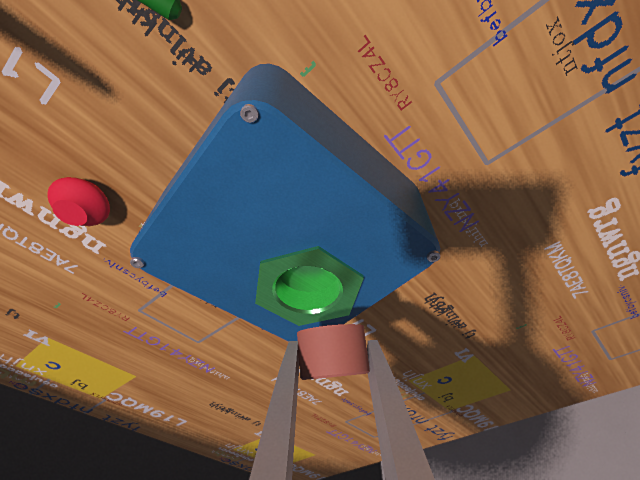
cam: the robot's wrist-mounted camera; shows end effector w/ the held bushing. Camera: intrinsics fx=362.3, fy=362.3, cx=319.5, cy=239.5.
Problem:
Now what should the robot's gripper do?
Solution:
Swing the held bushing's back end 6 degrees left and 29 degrees towards the camera, pivoting on its leading end. Shift the held bushing 9.2 mm left and 3.1 mm towards the camera. Then push it straight in.
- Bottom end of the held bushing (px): (330, 329)
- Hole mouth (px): (307, 291)
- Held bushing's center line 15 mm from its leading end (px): (334, 370)
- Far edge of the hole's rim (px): (308, 311)
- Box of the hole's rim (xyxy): [275, 268, 339, 311]
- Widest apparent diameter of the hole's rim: 65 px
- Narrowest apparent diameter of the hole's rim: 44 px
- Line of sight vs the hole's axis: 48 degrees
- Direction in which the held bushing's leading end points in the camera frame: [-0.09, -0.93, 0.35]
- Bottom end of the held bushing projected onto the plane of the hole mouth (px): (329, 296)
